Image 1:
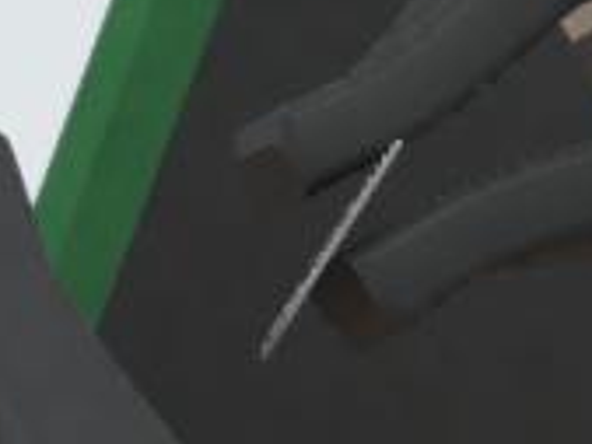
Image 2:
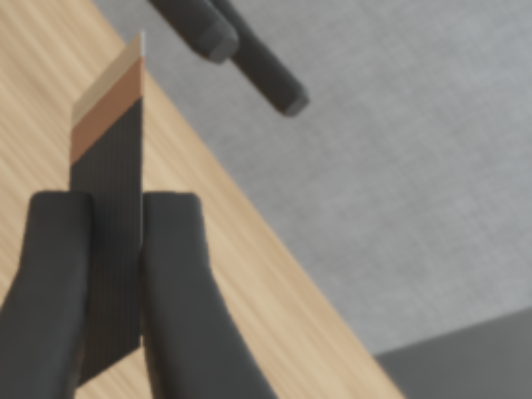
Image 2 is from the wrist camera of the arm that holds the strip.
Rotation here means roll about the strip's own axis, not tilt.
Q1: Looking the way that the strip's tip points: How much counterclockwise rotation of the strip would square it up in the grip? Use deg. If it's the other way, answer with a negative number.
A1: 30
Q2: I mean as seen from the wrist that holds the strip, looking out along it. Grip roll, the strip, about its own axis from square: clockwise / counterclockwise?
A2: Clockwise
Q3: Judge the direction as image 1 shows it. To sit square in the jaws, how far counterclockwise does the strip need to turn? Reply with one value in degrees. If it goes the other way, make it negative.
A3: -30
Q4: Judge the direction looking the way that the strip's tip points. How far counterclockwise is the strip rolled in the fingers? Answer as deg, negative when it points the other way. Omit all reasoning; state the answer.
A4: -30
